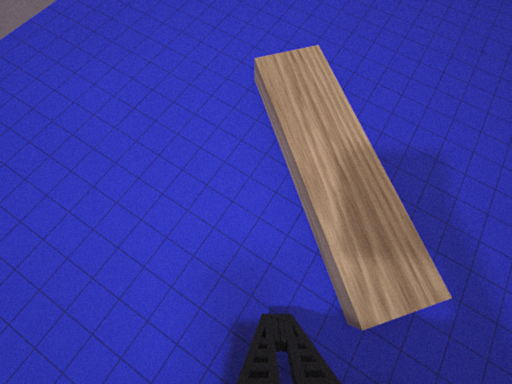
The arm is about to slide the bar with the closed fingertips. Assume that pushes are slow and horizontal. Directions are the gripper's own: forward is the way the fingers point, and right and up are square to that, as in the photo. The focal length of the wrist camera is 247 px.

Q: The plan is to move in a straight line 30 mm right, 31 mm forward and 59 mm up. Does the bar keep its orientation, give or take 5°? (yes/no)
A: no

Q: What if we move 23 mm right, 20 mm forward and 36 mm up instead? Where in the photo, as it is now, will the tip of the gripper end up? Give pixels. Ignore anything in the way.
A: (324, 218)
